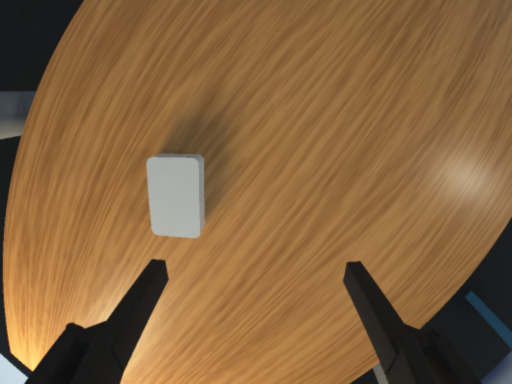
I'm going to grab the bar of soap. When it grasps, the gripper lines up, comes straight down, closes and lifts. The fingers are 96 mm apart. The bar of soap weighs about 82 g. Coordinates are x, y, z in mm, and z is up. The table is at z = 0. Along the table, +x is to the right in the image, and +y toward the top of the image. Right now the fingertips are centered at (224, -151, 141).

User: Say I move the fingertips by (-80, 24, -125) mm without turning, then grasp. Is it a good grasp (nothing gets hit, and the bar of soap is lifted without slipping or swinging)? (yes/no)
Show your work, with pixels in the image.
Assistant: Open fingertips: (132, 176) and (223, 175)
Their height above the table: 16 mm
Way in: clear.
The fingers overlap it by 8 mm from their tips.
Width at the pads: 52 mm
Once gripped, the pads press on it head-on.
Weight: about 82 g
Center of mass: (176, 195), 21 mm horizontally from the middle of where it's gripped
The pads can hold that.
Answer: yes
